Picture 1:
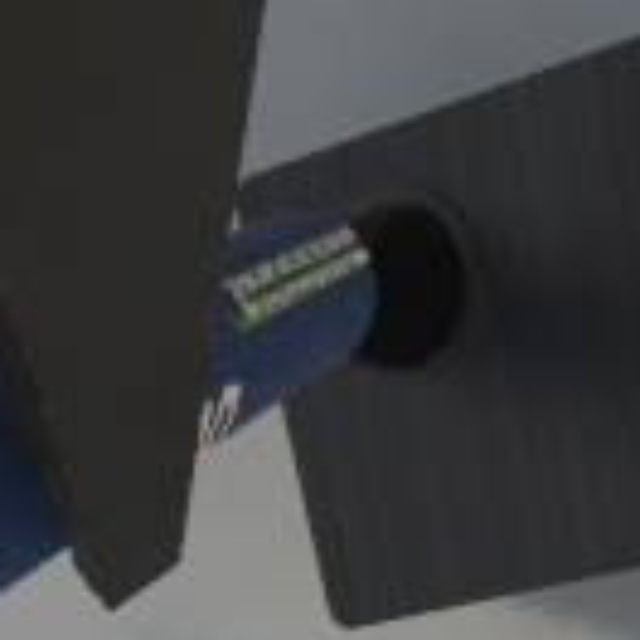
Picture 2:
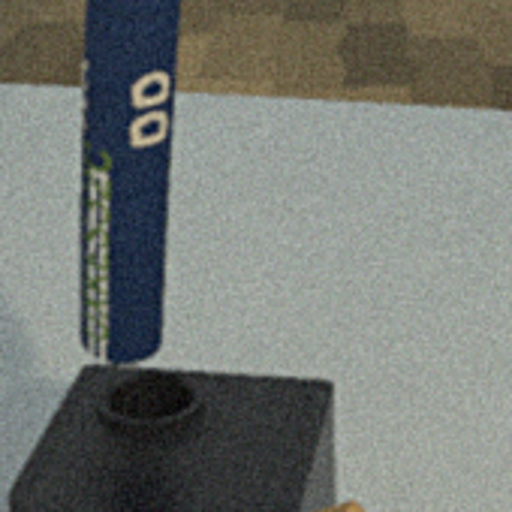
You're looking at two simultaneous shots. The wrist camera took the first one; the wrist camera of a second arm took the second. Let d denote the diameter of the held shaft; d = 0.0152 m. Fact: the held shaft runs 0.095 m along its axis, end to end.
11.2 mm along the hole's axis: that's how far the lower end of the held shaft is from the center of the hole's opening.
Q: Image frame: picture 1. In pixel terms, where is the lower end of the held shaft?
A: [304, 290]

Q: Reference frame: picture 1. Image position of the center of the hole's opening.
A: [390, 287]

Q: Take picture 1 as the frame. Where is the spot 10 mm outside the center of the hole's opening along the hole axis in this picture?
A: [351, 287]

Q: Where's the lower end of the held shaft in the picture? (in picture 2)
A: [121, 337]

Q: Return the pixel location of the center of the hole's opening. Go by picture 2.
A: [149, 395]

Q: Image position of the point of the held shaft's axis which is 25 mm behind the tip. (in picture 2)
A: [124, 223]

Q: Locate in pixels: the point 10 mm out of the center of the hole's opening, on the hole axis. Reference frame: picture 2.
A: [145, 347]

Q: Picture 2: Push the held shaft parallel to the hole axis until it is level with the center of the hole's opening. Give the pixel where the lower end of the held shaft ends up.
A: [126, 391]

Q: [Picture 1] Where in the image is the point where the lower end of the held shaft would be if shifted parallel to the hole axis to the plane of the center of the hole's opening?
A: [350, 290]

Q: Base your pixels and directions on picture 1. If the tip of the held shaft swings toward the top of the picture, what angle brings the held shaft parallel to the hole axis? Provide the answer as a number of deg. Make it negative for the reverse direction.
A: -8

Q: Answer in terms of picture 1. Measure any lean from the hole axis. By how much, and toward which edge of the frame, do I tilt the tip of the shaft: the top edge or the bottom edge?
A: 8° toward the bottom edge

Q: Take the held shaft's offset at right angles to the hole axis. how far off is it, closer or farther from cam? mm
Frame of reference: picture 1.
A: farther, 5 mm

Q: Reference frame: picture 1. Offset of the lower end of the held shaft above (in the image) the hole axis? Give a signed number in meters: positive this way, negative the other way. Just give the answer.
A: 0.000

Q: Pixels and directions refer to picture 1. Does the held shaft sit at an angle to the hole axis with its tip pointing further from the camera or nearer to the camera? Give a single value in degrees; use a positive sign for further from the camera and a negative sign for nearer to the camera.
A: 10

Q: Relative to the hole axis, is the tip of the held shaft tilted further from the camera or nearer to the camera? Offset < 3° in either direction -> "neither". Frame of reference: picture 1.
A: Further
